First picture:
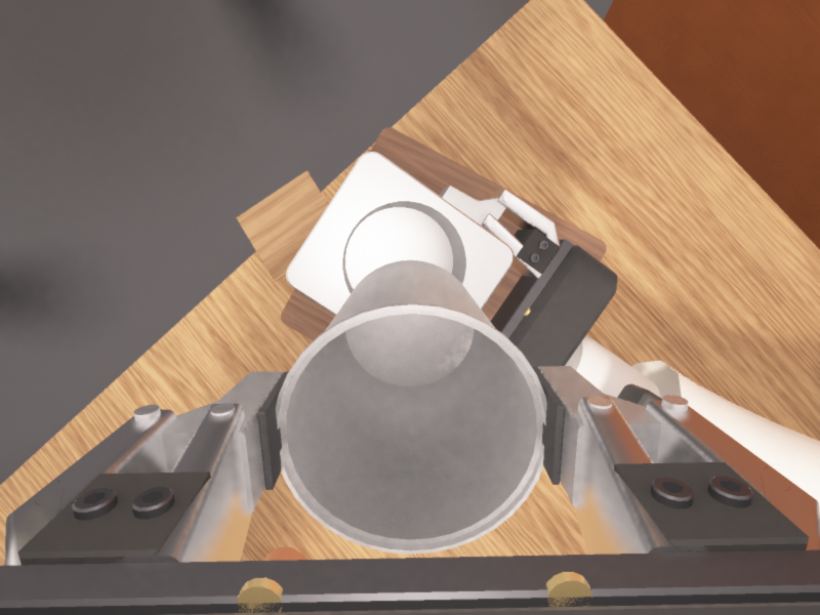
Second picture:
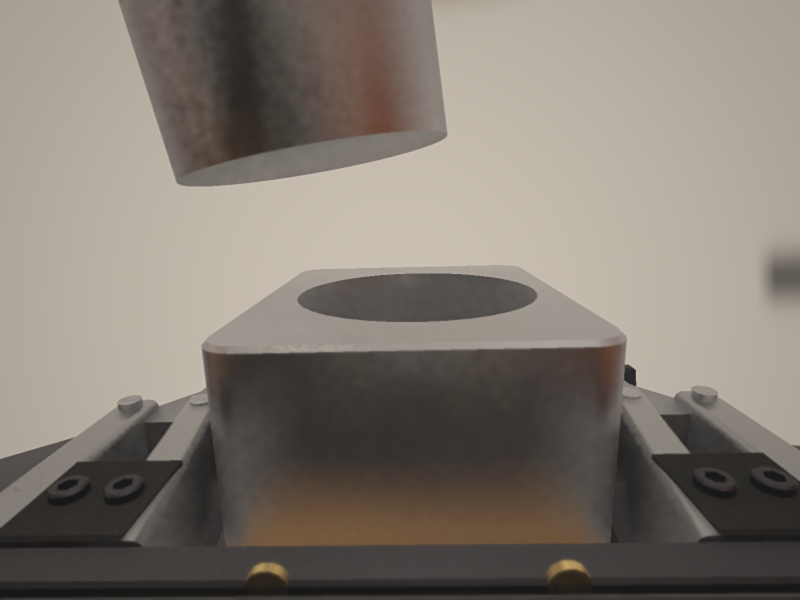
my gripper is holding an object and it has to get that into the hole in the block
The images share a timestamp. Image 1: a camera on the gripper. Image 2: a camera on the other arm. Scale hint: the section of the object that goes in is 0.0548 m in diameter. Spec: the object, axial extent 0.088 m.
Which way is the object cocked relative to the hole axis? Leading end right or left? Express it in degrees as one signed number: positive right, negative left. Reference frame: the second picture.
9
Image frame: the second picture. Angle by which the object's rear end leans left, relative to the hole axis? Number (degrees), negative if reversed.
9
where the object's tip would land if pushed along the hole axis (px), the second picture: (326, 305)
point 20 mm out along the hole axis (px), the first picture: (408, 265)
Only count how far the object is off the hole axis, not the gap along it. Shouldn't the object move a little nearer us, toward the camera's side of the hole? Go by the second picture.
No
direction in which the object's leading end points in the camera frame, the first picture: [-0.01, -0.26, 0.97]
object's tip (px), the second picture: (317, 161)
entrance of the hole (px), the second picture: (416, 291)
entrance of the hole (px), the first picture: (405, 264)
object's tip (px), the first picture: (409, 326)
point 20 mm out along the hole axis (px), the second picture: (414, 210)
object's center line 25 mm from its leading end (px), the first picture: (410, 346)
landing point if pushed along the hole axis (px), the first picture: (404, 315)
